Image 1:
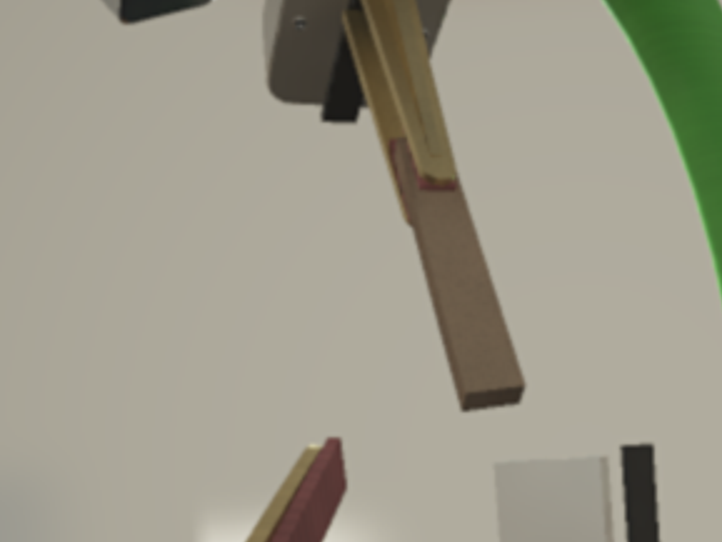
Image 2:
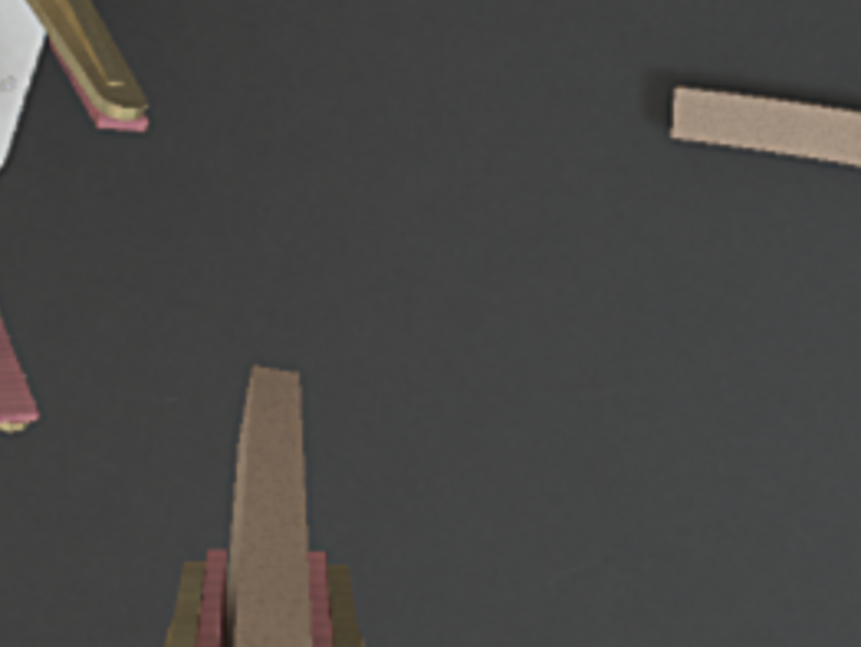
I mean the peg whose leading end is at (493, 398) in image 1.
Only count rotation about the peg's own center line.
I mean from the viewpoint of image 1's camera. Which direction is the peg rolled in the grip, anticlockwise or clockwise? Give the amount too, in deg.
Anticlockwise, 8.8°

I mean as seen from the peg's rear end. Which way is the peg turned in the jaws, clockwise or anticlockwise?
Clockwise

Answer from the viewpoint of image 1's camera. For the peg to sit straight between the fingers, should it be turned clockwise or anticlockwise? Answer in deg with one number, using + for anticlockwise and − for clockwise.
-8.8
